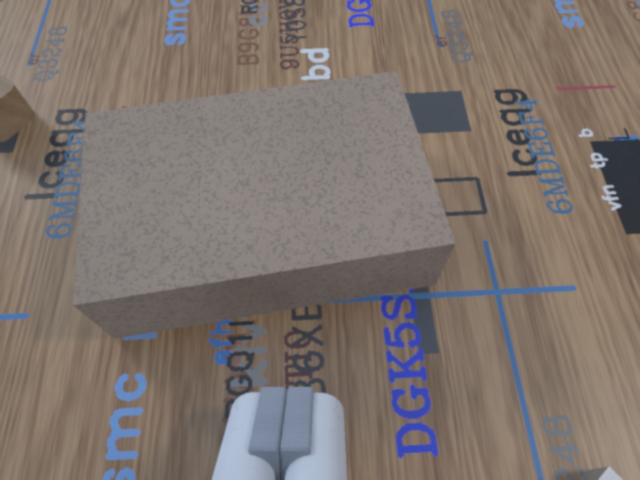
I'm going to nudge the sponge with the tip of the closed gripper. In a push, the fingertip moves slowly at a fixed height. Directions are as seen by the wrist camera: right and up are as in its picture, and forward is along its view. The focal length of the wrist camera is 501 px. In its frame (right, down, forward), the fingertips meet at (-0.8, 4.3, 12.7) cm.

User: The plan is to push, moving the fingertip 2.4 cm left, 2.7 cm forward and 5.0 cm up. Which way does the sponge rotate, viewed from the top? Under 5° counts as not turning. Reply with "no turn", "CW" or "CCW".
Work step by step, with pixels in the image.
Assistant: The push goes from (287, 411) to (216, 220).
In the image, it goes mostly up.
The center of mass is at (261, 199). Projected to the push's height, it's at (260, 194).
The push's line passes left of the center of mass.
Pushing up, left of the center of mass, turns it clockwise.
Answer: CW

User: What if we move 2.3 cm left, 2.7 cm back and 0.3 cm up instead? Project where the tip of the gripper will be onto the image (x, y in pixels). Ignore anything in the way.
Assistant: (164, 442)
